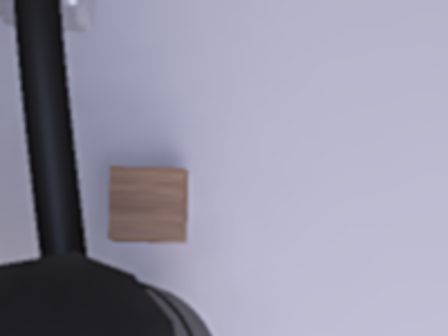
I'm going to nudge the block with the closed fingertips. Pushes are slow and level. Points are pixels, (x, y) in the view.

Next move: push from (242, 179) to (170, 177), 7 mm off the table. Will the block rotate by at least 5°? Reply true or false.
true
